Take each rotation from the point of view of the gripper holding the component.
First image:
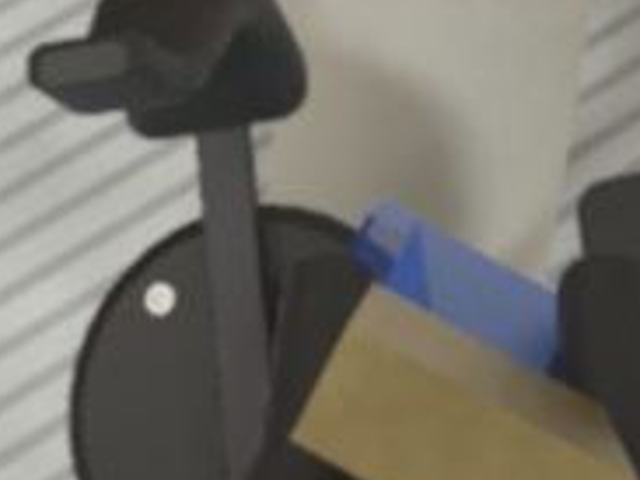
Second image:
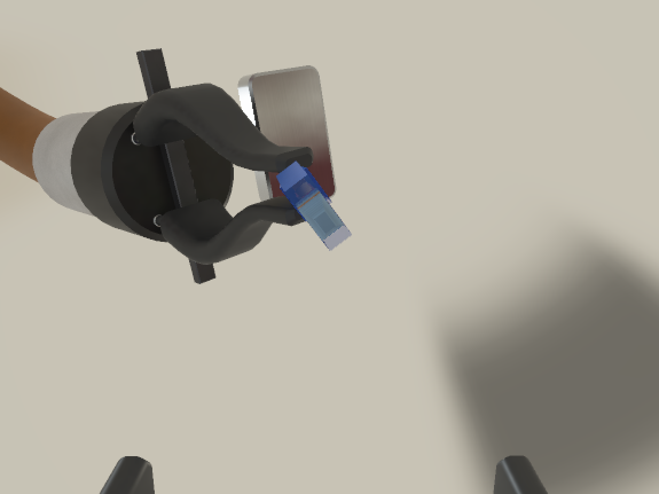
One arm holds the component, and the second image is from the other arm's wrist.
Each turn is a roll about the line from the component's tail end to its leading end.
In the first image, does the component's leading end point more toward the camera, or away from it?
away

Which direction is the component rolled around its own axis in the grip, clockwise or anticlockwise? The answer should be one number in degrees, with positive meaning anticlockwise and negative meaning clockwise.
-27

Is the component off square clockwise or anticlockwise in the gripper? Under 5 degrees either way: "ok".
clockwise
